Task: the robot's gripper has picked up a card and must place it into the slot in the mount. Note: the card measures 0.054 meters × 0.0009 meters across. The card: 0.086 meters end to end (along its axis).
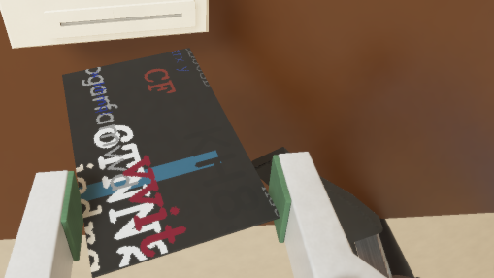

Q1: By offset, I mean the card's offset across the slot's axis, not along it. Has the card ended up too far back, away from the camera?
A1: Yes
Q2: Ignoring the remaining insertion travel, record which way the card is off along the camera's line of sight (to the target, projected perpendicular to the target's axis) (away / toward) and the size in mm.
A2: Away, 5 mm
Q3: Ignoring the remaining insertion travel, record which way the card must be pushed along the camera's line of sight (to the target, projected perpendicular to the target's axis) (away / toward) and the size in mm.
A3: Toward, 5 mm
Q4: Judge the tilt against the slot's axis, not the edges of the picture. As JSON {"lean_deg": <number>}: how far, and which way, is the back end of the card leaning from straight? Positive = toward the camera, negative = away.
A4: {"lean_deg": 2}
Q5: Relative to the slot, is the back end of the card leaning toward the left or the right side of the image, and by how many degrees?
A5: Toward the right side, 11 degrees
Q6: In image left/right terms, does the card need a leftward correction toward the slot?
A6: Yes
